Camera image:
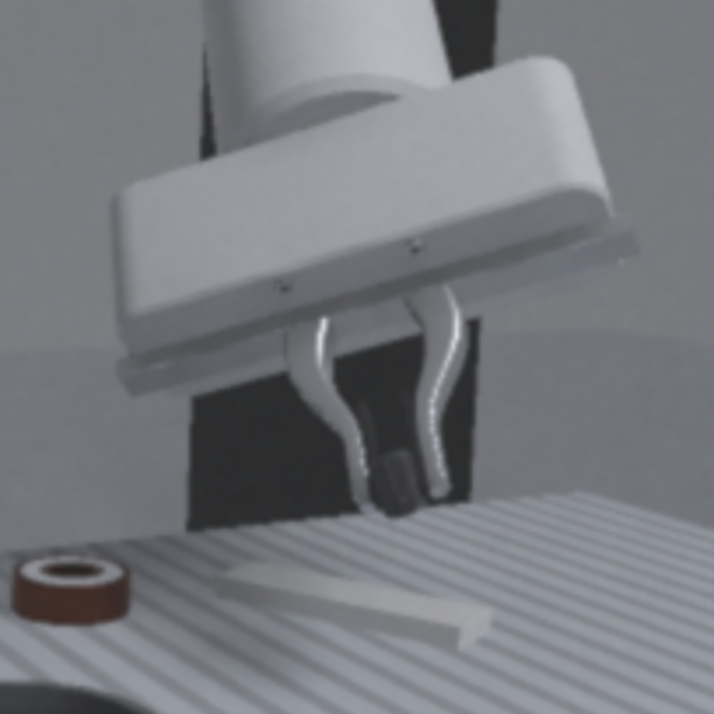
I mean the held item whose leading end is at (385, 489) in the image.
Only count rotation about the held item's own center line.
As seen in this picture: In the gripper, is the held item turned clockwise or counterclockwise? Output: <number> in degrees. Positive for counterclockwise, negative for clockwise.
4
